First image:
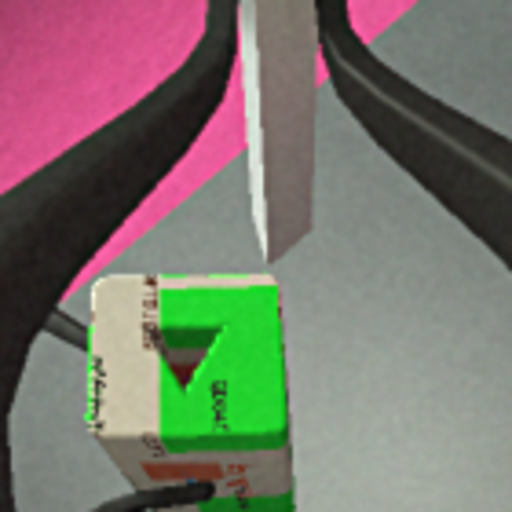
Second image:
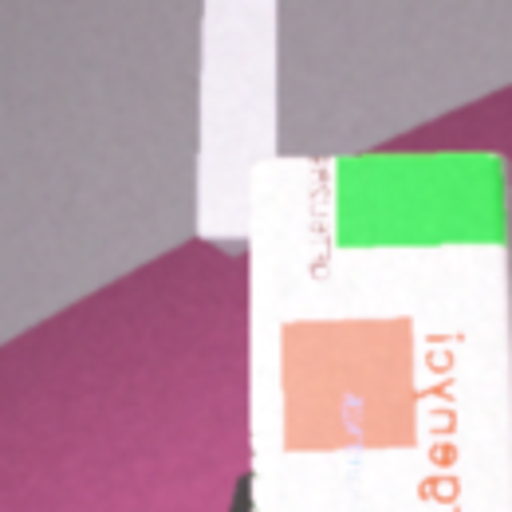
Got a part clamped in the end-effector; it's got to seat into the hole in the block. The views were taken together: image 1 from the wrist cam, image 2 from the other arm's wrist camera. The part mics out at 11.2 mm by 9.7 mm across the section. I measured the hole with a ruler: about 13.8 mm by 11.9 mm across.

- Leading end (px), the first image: (277, 238)
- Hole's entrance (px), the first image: (183, 347)
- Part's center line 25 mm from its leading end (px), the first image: (275, 166)
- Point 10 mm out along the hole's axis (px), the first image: (176, 326)
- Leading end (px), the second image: (236, 244)
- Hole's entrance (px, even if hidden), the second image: (374, 204)
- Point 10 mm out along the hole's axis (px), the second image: (372, 134)
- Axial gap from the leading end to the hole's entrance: 0.9 mm
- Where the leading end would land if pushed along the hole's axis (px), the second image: (236, 250)
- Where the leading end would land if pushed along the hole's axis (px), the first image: (277, 240)
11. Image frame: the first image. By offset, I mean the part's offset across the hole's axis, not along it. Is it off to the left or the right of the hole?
right
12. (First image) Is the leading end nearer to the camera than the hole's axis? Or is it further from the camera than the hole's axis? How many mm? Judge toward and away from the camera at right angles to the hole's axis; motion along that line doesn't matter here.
17.8 mm further
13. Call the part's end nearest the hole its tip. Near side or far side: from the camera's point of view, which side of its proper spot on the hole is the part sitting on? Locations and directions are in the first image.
Far side
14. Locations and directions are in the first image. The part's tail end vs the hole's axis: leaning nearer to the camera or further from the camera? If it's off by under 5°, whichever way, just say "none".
none
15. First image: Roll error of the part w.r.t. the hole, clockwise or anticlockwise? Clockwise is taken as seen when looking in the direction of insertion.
Clockwise
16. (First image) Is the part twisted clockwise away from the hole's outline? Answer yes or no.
Yes
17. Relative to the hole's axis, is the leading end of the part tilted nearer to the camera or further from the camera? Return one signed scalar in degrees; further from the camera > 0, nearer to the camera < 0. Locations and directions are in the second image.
-0.9
